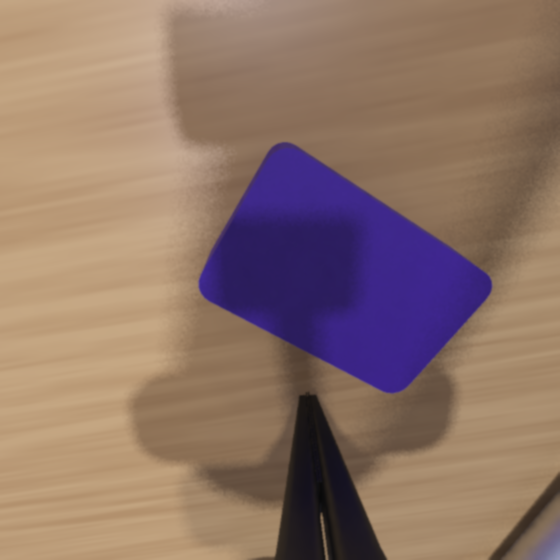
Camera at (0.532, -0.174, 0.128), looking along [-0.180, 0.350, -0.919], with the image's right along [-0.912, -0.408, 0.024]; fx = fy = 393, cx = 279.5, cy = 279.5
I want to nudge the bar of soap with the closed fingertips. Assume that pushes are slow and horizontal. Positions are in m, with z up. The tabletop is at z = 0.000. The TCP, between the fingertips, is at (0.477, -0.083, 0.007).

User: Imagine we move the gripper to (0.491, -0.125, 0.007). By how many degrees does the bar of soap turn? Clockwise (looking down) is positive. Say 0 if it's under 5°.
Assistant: 0
